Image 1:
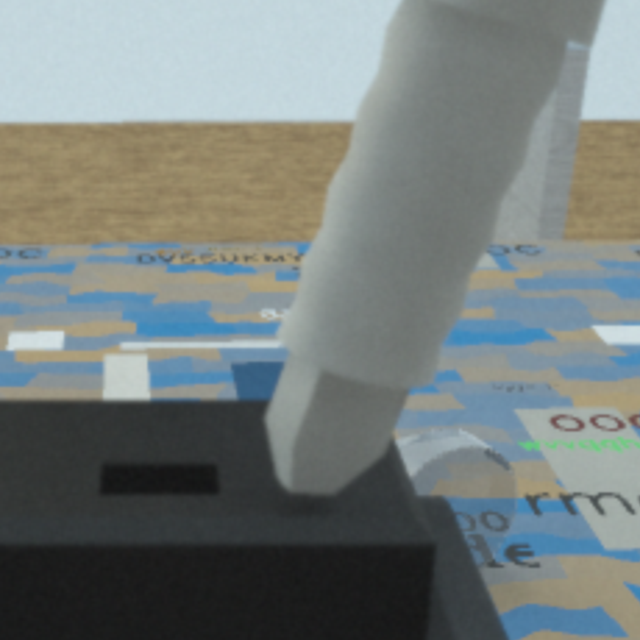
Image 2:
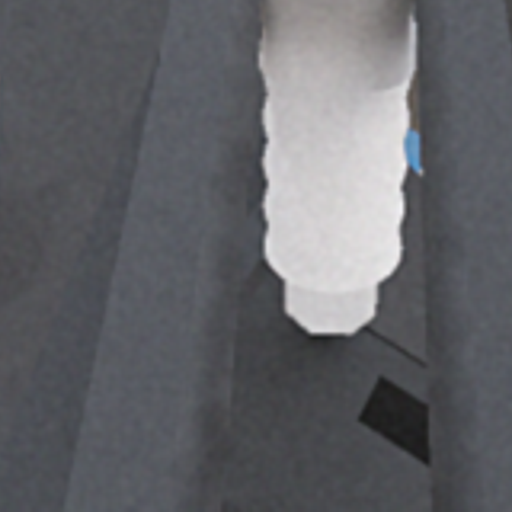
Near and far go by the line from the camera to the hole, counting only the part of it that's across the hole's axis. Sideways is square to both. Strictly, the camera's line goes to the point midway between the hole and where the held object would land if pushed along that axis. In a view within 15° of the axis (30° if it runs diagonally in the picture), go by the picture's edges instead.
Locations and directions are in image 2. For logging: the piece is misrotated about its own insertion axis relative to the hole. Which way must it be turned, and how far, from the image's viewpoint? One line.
clockwise 23 degrees
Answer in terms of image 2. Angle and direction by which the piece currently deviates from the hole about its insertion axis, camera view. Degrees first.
23° counterclockwise
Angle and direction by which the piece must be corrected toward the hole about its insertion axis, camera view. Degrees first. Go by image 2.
23° clockwise
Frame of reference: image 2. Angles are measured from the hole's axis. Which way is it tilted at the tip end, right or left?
right
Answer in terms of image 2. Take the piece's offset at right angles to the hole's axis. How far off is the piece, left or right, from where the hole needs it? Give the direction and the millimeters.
11.0 mm left
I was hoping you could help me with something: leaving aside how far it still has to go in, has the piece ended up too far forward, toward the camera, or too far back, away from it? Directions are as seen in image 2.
back
